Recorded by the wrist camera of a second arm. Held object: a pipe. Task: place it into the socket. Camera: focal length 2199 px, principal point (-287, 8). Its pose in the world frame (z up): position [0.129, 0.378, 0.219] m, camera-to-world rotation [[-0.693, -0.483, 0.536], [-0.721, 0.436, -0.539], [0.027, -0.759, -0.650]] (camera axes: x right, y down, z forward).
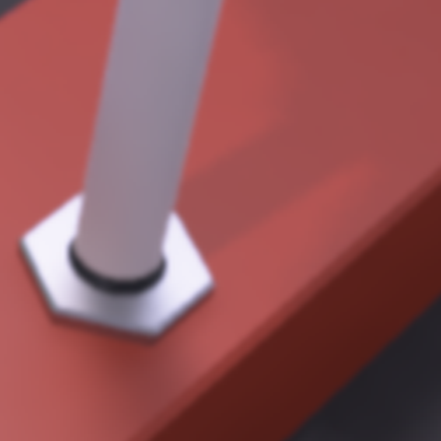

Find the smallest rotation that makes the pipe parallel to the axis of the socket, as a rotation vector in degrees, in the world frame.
[0, 0, 0]

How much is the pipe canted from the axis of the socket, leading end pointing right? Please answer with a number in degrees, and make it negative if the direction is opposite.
0.0

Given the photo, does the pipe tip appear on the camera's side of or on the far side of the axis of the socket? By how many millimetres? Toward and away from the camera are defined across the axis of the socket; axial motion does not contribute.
far side, 0.2 mm

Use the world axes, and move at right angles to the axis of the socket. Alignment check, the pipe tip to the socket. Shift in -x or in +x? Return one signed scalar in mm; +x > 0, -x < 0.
-0.2

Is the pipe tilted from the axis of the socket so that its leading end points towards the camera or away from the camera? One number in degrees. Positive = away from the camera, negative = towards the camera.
0.0

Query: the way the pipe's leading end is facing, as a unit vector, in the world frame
[0.00, 0.00, -1.00]

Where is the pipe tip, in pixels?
(118, 245)

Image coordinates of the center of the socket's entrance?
(117, 258)

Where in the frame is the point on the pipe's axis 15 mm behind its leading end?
(144, 121)

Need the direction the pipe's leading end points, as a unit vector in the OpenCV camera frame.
[-0.03, 0.76, 0.65]

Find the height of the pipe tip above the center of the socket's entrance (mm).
1.4 mm

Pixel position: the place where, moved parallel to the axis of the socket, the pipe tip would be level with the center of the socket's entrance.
(115, 256)
